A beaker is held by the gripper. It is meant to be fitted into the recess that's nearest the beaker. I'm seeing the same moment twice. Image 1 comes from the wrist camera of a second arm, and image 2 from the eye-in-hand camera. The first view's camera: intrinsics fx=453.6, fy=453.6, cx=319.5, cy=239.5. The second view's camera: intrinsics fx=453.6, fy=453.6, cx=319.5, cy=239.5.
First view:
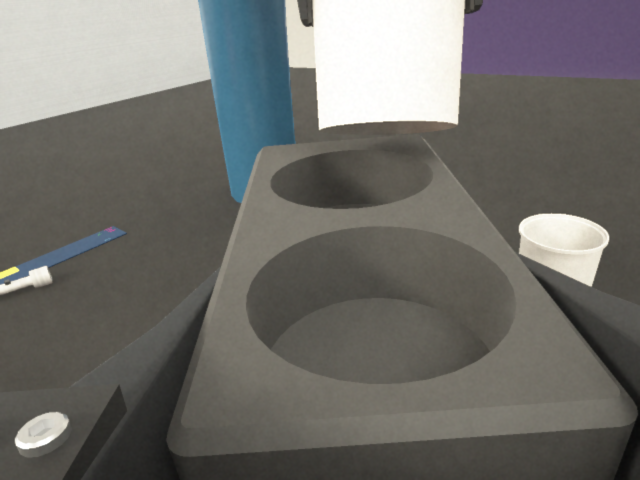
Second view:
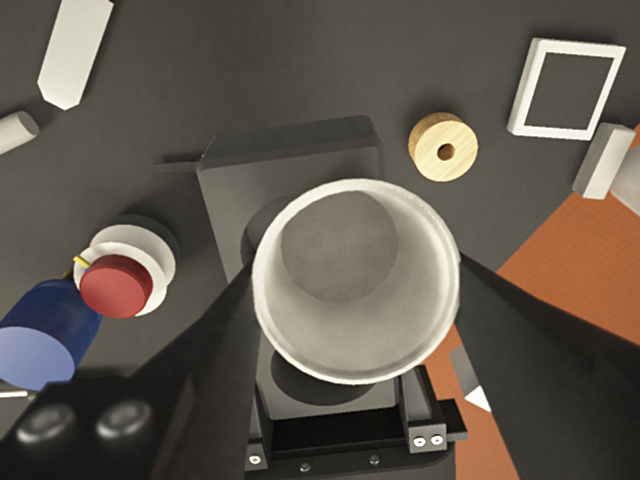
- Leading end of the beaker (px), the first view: [387, 128]
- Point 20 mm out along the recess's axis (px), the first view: [347, 109]
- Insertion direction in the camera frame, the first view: [0.08, 0.88, 0.48]
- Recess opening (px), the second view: [306, 253]
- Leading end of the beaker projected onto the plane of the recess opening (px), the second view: [337, 230]
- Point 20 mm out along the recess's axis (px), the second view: [306, 283]
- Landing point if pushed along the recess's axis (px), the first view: [387, 163]
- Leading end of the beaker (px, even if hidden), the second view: [339, 245]
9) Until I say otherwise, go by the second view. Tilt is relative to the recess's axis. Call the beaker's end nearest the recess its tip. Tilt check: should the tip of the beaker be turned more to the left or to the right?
right
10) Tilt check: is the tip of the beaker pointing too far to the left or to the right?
left
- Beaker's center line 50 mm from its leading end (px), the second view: [356, 282]
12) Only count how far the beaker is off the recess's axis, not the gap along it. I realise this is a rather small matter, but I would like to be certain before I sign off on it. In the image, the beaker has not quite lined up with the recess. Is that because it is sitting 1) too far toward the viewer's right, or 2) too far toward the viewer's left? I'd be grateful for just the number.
1
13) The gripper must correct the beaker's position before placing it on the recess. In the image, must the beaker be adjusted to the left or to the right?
To the left
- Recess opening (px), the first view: [350, 174]
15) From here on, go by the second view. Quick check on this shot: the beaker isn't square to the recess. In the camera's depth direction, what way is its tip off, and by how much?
Away from the camera, 21°
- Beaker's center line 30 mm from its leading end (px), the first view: [387, 28]
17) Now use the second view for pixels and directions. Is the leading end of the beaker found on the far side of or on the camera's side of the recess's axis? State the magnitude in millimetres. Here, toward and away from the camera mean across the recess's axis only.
Camera's side, 9 mm
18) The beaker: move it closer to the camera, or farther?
Farther
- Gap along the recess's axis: 11 mm
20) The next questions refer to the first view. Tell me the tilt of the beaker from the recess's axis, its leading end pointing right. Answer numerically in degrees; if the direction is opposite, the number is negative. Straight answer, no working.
-1
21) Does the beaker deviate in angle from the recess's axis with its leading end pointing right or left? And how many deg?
Left, 1°
